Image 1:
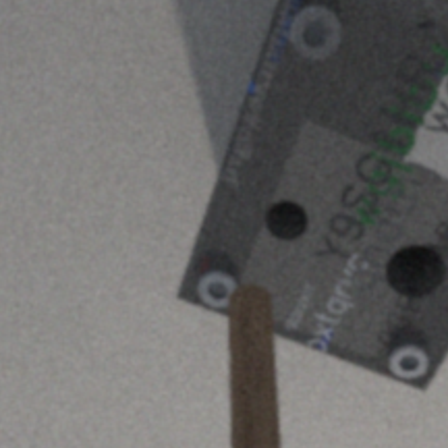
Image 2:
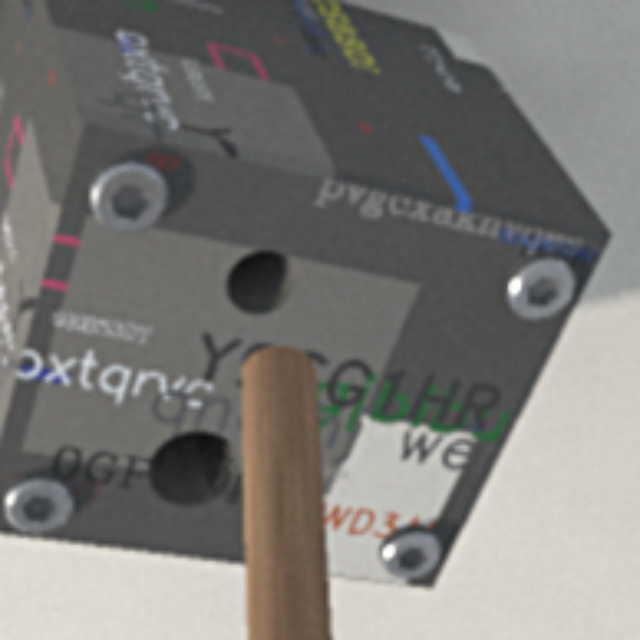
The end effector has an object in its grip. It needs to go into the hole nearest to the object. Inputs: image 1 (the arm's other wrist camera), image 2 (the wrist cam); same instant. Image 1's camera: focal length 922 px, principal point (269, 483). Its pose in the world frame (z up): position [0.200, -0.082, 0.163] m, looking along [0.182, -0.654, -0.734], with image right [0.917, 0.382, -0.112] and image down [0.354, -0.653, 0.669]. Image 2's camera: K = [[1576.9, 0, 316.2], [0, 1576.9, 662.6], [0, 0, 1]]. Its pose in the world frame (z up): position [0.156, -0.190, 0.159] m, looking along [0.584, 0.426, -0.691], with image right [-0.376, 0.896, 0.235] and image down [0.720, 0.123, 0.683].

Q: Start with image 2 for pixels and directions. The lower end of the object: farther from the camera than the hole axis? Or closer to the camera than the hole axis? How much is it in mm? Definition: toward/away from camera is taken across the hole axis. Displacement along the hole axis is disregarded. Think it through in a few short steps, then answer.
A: Image 2: tip at (279, 374), hole at (261, 282)
Image 1: tip at (249, 301), hole at (286, 220)
Let g be the gap along the axis, d the offset away from image 2's camera, and s the offset to the right in image 2
s ≈ -1.4 mm
In image 2 it looks 6.7 mm out along the axis: 0.54 g + 0.84 d + 0.01 s = 6.7
In image 1 it looks 10.6 mm out along the axis: 0.45 g - 0.42 d - 0.79 s = 10.6
Solving: g = 17.8 mm, d = -3.5 mm
Answer: Closer, 3.5 mm

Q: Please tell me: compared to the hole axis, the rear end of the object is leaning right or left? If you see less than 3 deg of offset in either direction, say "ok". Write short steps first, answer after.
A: Tip at (279, 374)
20 mm back along its center line: (287, 577)
If it were straight, that would be at (344, 540)
The difference has a component of 67.6 px left
At about 14.83 px/mm, that's 67.6 / 14.83 = 4.6 mm
Its rear end leans asin(4.6 / 20) = 13° that way, so its tip points right
Answer: Left

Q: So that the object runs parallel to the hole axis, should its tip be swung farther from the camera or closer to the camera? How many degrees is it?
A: Farther, 5 deg

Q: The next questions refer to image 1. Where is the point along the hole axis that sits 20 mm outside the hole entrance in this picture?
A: (270, 295)

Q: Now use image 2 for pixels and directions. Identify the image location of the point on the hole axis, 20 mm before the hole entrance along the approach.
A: (316, 418)

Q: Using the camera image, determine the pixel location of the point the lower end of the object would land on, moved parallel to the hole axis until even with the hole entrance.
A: (232, 255)

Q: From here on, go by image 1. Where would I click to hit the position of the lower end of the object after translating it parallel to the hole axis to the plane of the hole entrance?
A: (265, 235)

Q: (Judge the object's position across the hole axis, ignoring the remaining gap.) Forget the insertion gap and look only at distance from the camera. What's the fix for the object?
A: Move it toward the camera.

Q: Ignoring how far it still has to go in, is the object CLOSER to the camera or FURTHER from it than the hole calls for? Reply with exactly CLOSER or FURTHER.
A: FURTHER
